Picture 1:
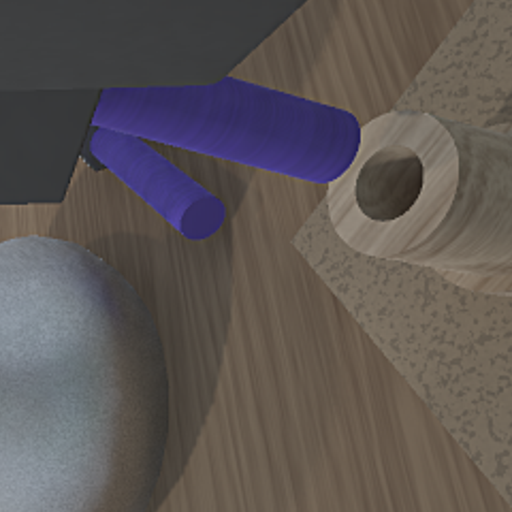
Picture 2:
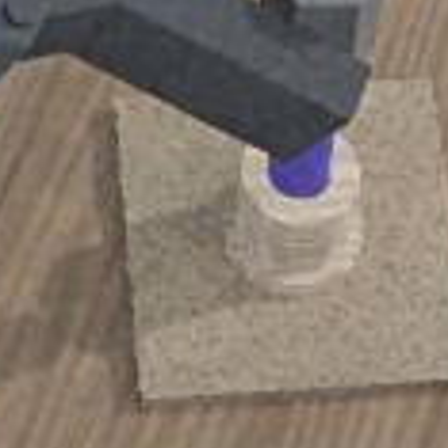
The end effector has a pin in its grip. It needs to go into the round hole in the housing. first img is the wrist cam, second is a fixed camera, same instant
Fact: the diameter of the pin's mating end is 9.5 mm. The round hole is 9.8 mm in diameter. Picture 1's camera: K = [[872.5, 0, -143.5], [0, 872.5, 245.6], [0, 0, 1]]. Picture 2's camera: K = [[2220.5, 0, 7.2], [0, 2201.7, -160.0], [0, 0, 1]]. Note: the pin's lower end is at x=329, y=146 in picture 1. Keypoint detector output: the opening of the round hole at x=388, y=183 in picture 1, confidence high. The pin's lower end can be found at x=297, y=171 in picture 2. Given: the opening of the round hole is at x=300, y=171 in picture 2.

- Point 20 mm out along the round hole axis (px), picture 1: x=260, y=154
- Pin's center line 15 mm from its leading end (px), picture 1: x=230, y=119
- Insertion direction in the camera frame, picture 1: [0.94, 0.15, 0.29]
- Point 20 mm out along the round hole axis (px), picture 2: x=309, y=112
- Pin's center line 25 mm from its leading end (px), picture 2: x=307, y=100
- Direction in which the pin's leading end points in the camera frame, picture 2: [0.06, 0.54, 0.84]
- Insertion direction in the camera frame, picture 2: [0.04, 0.57, 0.82]
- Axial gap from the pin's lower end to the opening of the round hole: 0.0080 m
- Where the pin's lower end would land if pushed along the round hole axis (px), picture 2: x=294, y=193
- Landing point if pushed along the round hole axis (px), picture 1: x=377, y=158
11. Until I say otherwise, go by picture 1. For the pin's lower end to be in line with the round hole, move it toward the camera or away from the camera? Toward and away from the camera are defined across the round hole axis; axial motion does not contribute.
Toward
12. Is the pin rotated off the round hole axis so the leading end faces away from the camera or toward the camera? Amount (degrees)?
2° toward
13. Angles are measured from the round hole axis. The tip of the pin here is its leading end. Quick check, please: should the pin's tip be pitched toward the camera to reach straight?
No
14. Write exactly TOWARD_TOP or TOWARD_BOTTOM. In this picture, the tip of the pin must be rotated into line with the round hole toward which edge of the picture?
TOWARD_TOP
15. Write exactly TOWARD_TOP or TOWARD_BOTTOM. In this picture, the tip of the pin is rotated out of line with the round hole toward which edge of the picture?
TOWARD_BOTTOM
